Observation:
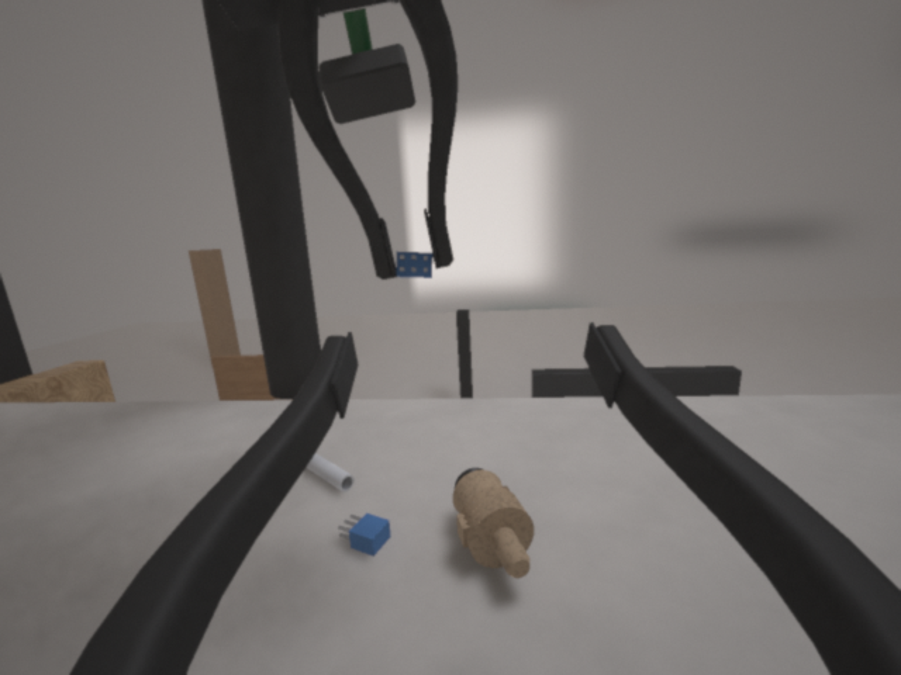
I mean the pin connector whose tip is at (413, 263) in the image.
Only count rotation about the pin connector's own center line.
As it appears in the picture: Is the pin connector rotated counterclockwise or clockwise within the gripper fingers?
clockwise
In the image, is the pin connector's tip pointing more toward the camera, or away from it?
toward
